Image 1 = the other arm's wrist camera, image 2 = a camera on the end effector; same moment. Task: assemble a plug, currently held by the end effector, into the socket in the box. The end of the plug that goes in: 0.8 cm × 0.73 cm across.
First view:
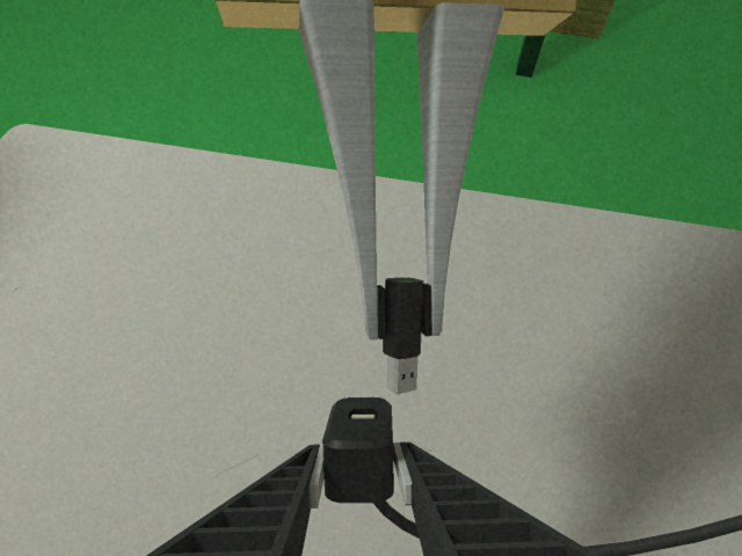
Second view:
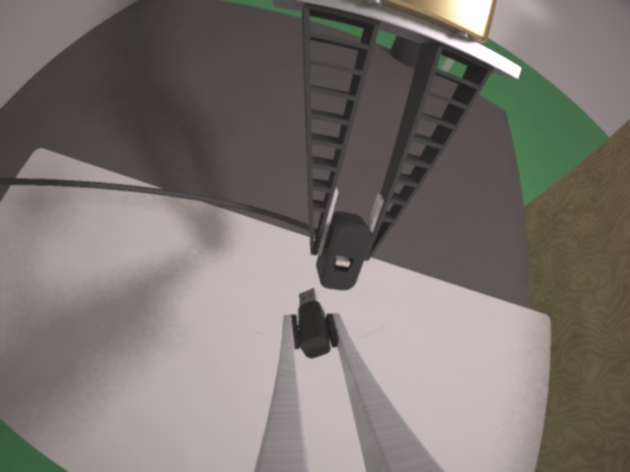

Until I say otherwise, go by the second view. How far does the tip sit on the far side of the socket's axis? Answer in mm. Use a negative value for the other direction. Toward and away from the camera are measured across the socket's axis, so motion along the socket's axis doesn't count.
12
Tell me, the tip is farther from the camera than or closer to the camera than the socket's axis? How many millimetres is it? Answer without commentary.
12 mm farther
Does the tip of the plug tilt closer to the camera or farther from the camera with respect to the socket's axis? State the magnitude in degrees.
3° farther
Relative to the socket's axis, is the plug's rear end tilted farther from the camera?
no
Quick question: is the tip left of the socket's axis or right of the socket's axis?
left
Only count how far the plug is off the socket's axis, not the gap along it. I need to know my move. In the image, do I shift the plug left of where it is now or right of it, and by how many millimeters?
Right of it, 19 mm
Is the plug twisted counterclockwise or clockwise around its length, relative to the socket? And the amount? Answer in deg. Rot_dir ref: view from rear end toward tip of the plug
37° counterclockwise
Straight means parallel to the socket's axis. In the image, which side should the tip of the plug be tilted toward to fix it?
Left
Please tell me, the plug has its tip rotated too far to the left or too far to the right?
Too far to the right.
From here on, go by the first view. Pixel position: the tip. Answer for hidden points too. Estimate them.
[399, 389]
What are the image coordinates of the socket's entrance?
[362, 413]
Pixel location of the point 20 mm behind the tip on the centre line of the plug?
[402, 330]
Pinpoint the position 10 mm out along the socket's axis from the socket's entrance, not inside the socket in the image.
[361, 380]
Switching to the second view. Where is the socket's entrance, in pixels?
[343, 264]
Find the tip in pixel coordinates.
[309, 296]
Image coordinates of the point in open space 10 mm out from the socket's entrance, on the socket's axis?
[347, 275]
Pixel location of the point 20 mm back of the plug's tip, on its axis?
[312, 321]
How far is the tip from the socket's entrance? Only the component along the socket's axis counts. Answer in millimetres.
0 mm
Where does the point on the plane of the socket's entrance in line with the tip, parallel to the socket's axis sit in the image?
[309, 295]
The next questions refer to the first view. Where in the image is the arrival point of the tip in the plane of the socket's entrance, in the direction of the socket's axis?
[399, 390]
